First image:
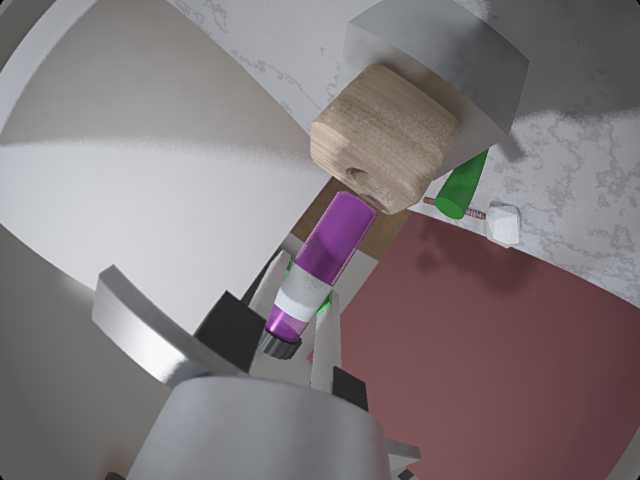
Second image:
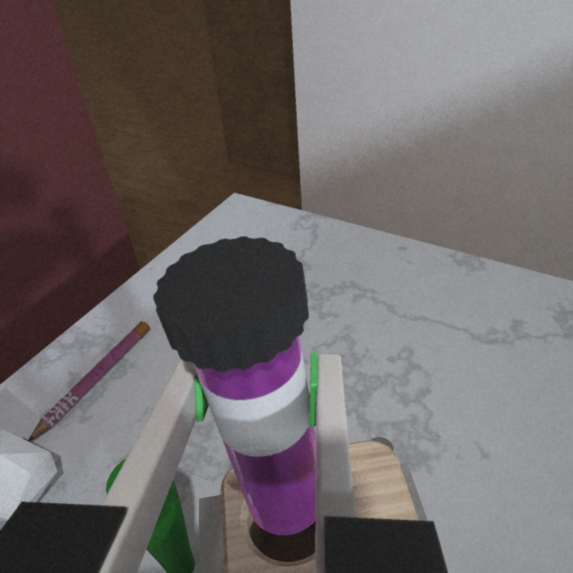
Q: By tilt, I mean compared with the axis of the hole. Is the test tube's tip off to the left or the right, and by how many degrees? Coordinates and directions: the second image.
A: The right, 3.7°
